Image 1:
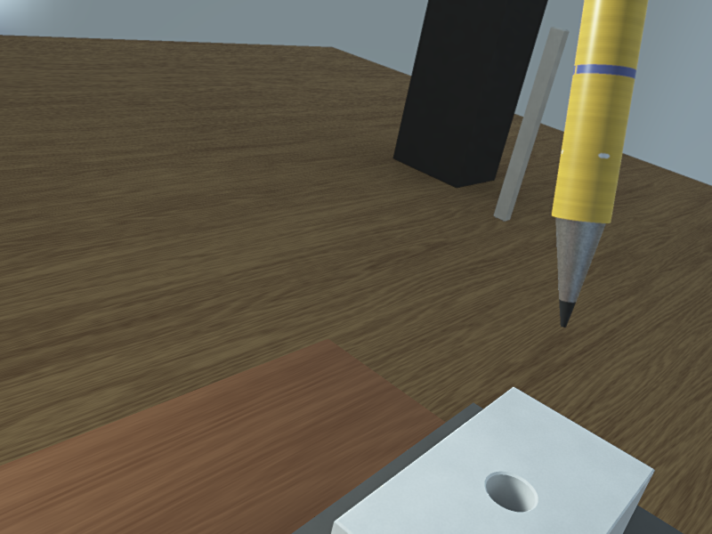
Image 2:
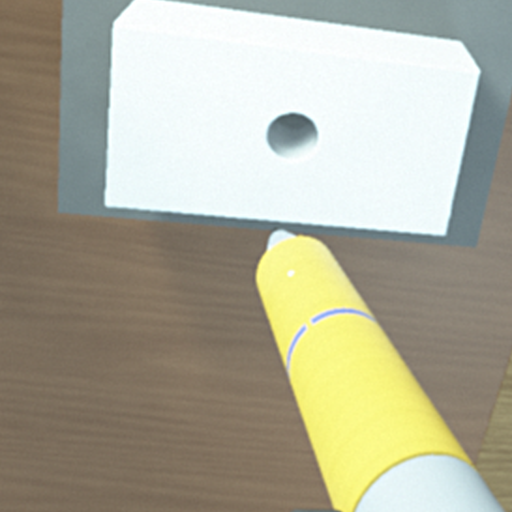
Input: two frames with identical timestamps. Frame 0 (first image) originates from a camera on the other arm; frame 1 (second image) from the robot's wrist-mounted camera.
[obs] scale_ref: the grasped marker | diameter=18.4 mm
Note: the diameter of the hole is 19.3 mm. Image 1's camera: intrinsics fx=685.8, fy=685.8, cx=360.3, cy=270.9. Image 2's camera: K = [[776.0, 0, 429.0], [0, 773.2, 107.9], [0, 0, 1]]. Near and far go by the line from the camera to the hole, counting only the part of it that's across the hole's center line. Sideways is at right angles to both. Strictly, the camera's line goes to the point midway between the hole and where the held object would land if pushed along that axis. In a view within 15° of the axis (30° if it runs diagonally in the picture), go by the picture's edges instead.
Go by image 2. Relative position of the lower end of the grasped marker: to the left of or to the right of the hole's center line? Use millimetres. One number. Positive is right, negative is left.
-3.7
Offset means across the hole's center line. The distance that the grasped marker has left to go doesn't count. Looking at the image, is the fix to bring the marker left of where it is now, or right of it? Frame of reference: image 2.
The fix is to bring it right.
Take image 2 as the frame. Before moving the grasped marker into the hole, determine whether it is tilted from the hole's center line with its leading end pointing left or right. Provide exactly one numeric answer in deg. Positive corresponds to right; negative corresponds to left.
-9
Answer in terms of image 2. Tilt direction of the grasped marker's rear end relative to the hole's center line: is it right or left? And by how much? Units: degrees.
Right, 9°
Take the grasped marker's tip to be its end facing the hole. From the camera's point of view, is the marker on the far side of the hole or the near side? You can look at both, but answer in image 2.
The near side
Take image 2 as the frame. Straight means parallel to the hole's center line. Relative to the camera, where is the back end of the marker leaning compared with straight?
Toward the camera
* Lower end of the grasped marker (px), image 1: (563, 326)
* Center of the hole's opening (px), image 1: (511, 491)
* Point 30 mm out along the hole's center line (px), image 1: (534, 430)
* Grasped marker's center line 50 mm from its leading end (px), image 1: (587, 175)
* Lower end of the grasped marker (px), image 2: (275, 231)
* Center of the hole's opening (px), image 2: (292, 137)
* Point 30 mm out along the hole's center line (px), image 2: (291, 172)
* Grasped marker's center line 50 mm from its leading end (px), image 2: (307, 295)
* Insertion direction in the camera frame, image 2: [-0.15, -0.35, 0.92]
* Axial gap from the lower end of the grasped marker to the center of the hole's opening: 74.7 mm
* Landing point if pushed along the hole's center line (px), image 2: (282, 129)
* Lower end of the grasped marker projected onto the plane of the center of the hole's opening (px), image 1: (500, 491)
